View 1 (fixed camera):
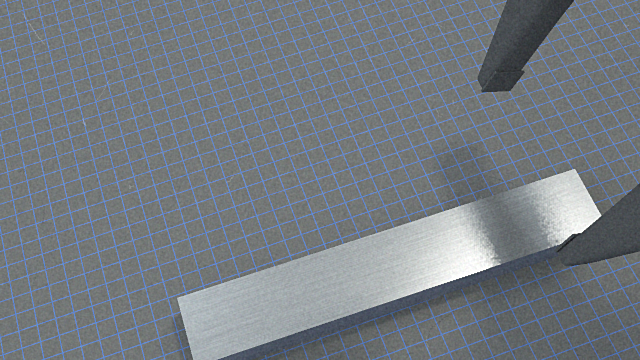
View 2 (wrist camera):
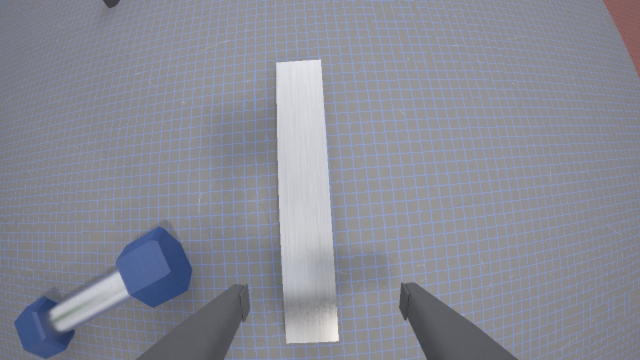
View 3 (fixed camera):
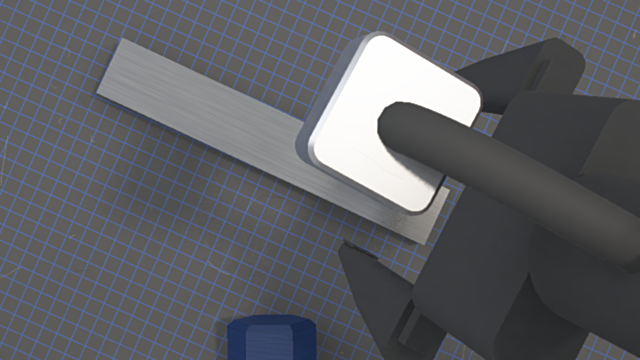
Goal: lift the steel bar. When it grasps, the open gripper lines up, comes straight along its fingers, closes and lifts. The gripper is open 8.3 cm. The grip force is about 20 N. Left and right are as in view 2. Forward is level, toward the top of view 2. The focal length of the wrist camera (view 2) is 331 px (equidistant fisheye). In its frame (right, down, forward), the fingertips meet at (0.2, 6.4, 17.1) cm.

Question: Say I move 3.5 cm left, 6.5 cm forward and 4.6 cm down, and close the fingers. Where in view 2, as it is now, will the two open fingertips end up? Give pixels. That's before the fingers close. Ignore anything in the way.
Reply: (218, 195) and (333, 194)

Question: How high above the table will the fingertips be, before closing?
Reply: 0.8 cm

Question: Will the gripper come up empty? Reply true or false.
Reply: false

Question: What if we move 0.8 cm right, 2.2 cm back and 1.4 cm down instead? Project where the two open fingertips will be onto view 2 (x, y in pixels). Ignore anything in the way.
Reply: (268, 329) and (408, 326)

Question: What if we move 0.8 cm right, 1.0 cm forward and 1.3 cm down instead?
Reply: (267, 277) and (407, 275)

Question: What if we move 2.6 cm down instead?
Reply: (258, 291) and (390, 290)

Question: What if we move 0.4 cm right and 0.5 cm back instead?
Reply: (256, 306) and (407, 304)

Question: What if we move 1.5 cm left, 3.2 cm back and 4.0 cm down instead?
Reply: (241, 333) and (364, 335)

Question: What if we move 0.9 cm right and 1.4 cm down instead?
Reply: (269, 294) and (409, 291)
